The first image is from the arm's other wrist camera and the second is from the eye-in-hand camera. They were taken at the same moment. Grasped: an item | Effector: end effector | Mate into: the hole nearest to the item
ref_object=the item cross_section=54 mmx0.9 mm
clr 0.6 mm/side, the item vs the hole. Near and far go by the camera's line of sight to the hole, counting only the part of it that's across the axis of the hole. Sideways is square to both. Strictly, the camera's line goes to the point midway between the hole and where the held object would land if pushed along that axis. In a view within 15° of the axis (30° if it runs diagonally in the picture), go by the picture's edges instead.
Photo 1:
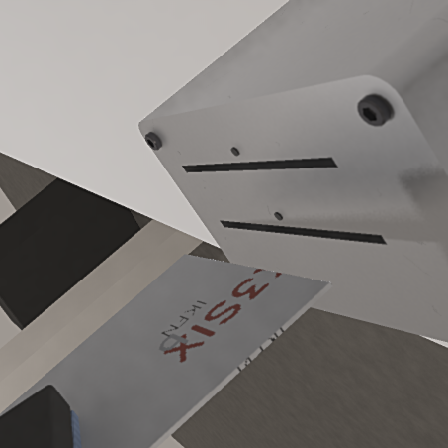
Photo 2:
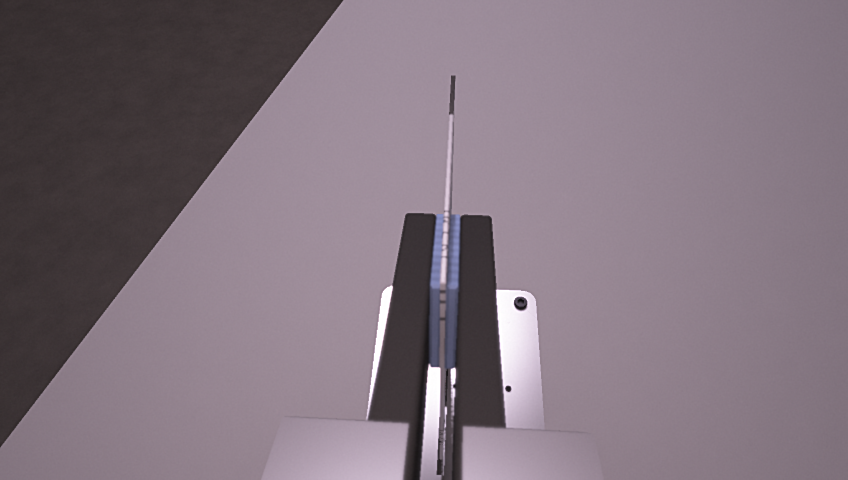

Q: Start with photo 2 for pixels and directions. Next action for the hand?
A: It's lined up and straight, so push it straight in.
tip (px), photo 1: [246, 266]
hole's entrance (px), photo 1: [288, 230]
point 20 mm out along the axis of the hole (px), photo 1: [218, 292]
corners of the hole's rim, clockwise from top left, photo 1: [219, 220], [380, 234], [386, 244], [224, 227]
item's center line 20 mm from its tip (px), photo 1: [174, 330]
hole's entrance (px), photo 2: [444, 385]
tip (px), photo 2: [444, 368]
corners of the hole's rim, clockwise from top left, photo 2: [444, 311], [450, 312], [443, 474], [436, 474]
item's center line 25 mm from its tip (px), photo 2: [445, 327]
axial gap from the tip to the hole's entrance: 1.20 cm
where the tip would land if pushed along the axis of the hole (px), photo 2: [444, 385]
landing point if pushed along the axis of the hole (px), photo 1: [288, 229]
